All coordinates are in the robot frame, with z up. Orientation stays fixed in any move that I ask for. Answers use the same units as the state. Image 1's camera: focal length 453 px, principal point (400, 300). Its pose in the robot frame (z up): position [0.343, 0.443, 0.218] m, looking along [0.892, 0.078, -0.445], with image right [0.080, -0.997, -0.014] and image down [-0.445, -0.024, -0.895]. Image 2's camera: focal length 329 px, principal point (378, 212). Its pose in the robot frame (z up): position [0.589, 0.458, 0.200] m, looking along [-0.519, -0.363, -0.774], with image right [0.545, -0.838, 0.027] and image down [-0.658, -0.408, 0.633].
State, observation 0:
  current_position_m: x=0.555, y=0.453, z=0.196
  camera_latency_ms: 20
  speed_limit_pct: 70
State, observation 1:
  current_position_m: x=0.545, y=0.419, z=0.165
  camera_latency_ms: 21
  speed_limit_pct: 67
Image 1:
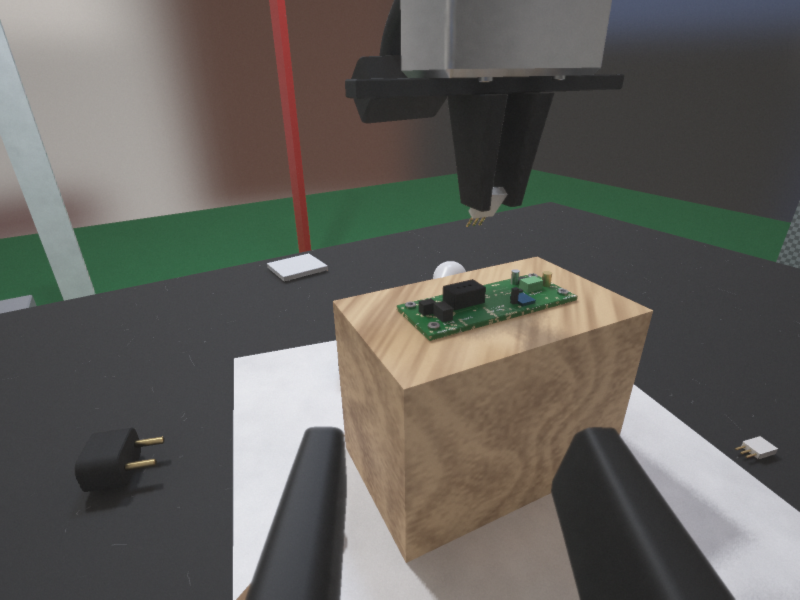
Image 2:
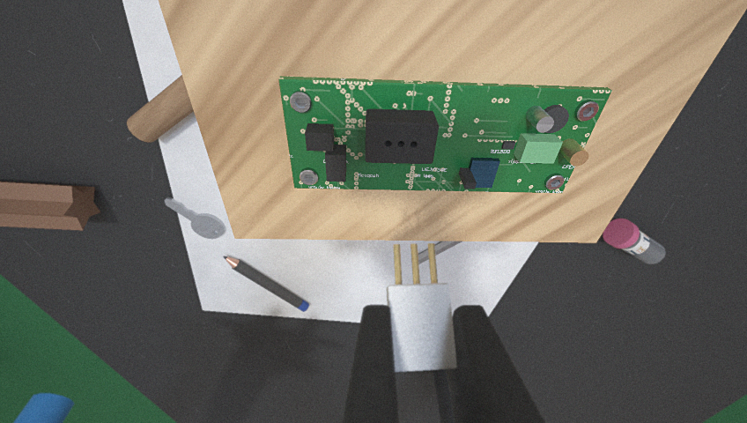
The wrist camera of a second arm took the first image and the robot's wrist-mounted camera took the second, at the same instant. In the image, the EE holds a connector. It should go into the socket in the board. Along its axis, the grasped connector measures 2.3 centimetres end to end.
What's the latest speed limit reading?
67%

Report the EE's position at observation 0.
x=0.555, y=0.453, z=0.196

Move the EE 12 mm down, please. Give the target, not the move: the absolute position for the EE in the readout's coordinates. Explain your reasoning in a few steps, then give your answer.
Now at x=0.545, y=0.419, z=0.165
Move by x=0.000, y=0.000, z=-0.012
x: 0.545 + 0.000 = 0.545
y: 0.419 + 0.000 = 0.419
z: 0.165 - 0.012 = 0.153
So: x=0.545, y=0.419, z=0.153
